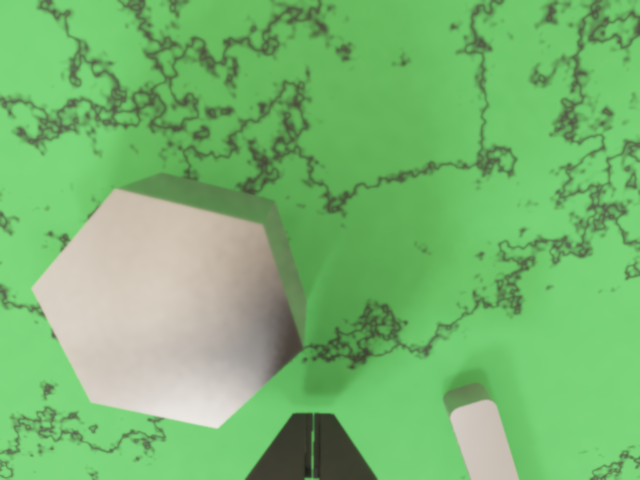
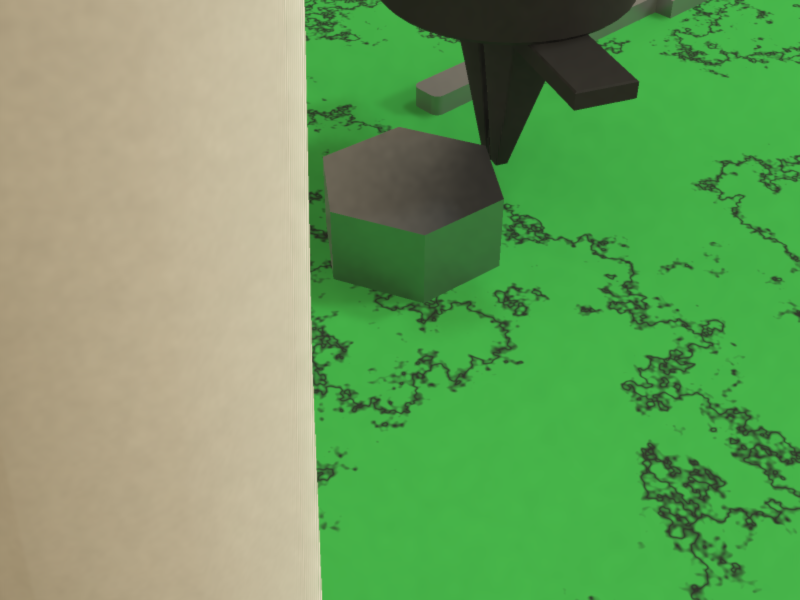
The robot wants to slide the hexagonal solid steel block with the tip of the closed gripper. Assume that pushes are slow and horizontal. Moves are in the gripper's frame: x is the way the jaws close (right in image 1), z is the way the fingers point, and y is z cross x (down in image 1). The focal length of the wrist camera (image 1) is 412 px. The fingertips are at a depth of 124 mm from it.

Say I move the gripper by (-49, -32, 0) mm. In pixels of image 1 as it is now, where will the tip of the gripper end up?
(138, 317)

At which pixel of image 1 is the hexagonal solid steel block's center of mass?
(188, 295)

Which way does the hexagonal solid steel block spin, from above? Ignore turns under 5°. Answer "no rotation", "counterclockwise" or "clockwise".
clockwise

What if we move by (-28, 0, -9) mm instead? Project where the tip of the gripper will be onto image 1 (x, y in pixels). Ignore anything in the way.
(210, 439)

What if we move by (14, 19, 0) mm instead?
(355, 468)
